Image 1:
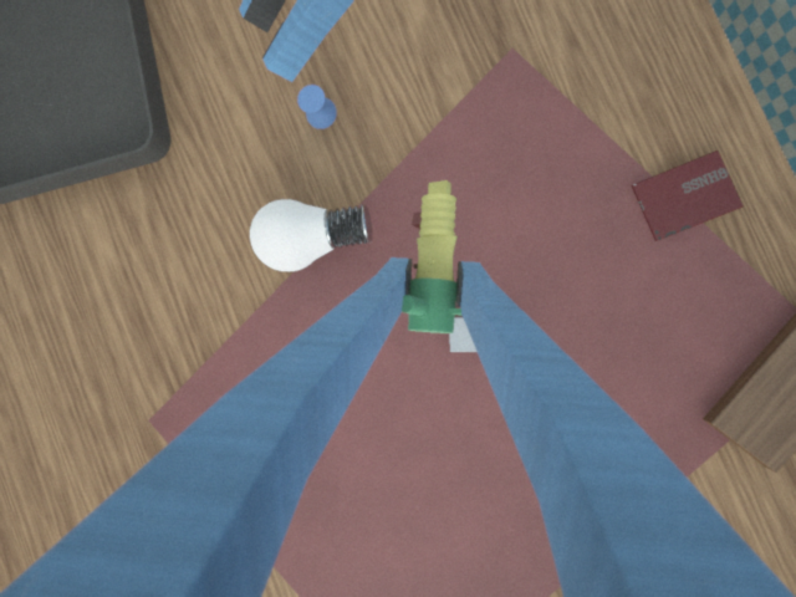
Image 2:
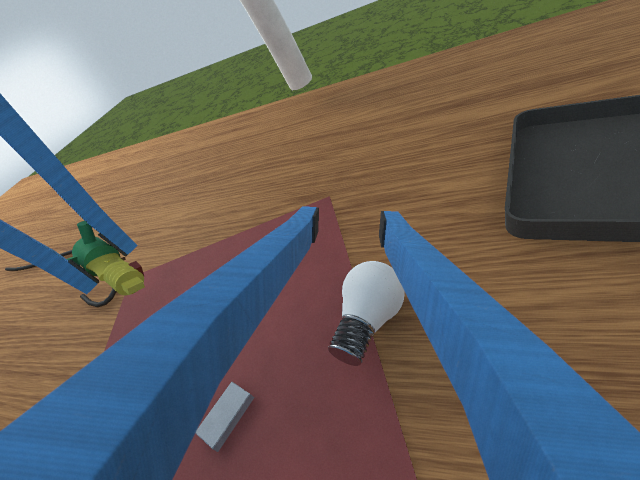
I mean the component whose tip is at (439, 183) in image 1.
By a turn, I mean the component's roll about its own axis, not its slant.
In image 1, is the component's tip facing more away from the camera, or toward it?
away

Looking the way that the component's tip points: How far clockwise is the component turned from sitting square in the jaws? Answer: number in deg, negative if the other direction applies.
-27

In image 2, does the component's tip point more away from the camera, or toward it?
toward

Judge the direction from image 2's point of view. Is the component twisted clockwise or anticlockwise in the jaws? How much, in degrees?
27 deg clockwise

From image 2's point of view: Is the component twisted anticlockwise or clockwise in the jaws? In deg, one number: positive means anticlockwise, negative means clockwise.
-27
